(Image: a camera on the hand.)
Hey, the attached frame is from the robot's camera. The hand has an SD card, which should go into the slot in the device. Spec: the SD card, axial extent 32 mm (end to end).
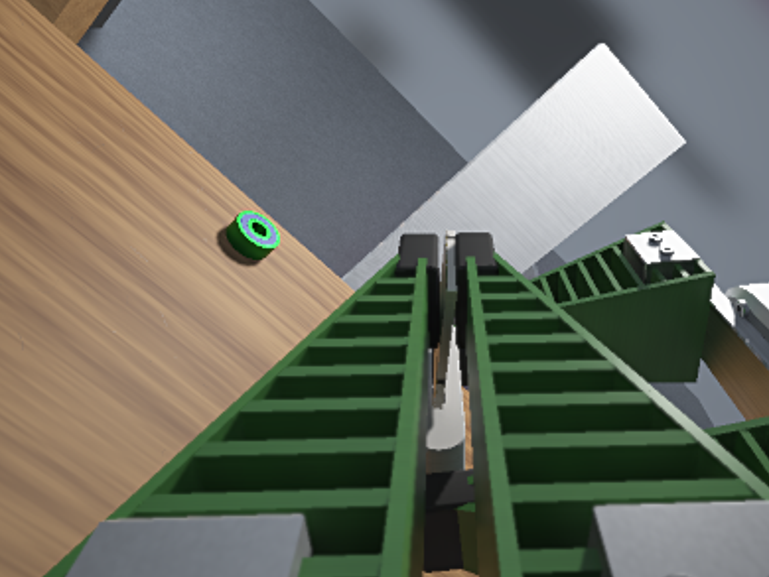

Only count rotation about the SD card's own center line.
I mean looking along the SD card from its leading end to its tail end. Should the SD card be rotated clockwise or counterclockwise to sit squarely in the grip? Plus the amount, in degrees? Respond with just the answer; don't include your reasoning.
0°
